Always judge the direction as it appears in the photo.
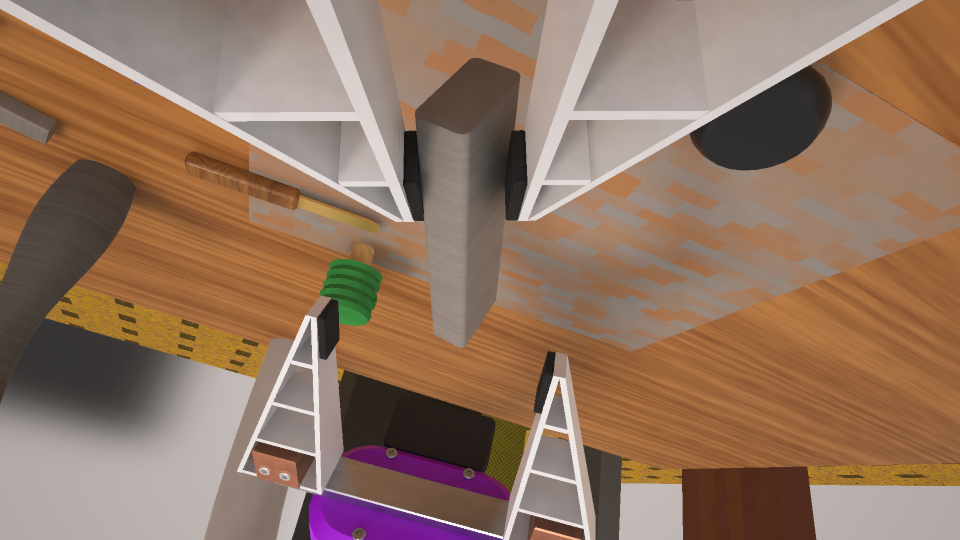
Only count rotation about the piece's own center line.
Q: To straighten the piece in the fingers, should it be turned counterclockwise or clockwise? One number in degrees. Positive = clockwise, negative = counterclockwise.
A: -31
